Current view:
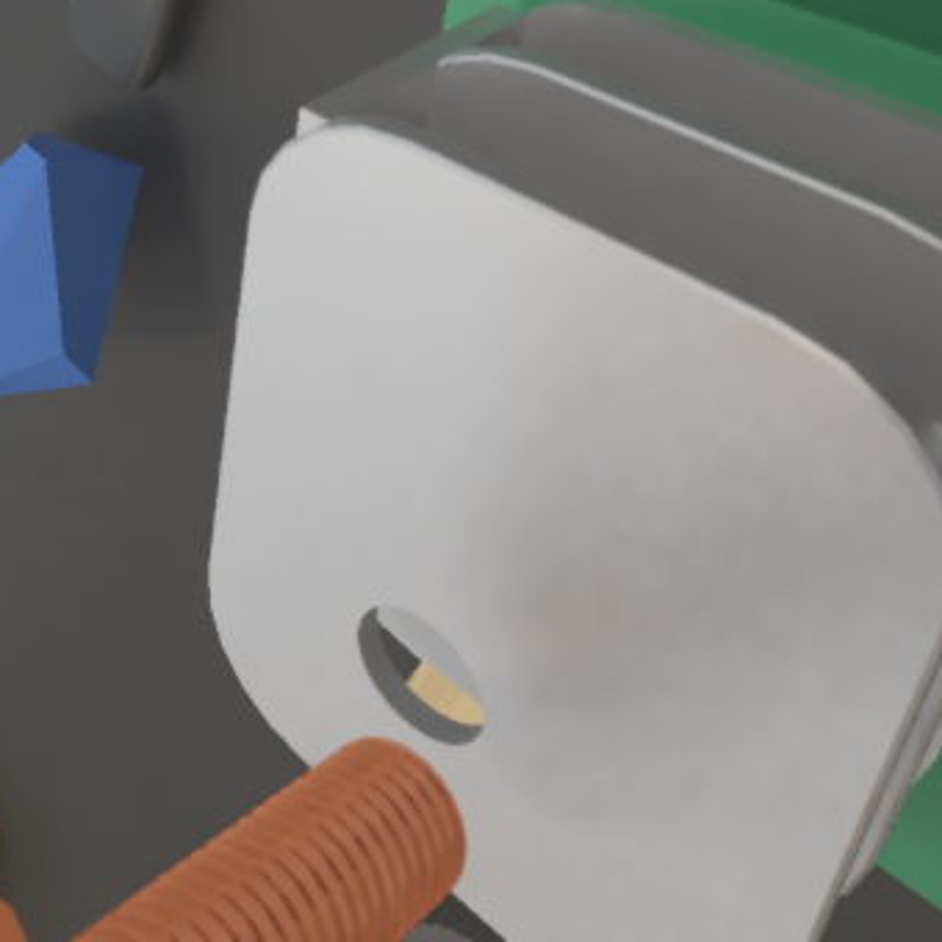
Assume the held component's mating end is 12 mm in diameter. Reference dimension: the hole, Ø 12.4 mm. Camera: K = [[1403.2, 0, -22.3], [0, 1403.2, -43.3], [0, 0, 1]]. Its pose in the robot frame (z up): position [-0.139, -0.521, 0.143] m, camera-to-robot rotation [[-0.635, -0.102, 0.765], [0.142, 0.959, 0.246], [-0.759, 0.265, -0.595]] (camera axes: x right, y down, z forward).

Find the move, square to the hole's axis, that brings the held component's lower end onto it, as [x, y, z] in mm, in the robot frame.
[6.1, -1.1, 0.0]
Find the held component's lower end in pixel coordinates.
x=396, y=815
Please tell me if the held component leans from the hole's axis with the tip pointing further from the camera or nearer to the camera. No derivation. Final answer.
Further
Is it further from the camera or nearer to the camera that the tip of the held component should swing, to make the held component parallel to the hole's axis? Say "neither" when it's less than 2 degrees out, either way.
Nearer
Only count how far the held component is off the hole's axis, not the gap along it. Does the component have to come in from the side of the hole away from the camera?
No
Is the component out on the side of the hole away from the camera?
No
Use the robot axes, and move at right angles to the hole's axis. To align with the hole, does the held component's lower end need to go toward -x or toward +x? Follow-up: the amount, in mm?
6 mm +x
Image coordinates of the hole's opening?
x=418, y=674
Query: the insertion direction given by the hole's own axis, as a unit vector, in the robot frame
[0.00, 0.00, -1.00]
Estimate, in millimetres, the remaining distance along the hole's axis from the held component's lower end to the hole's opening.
12 mm
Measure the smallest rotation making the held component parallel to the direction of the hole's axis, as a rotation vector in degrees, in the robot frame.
[-19, 7, 0]
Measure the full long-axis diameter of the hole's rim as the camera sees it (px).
167
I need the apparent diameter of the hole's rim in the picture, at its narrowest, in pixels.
87
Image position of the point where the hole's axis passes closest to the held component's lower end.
x=330, y=762
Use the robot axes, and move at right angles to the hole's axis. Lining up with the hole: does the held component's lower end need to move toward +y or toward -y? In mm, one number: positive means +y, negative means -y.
-1
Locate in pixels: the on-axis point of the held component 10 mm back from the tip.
x=332, y=869
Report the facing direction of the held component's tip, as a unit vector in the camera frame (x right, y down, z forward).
[0.68, 0.06, 0.73]
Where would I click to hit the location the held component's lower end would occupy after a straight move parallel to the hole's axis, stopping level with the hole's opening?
x=483, y=721
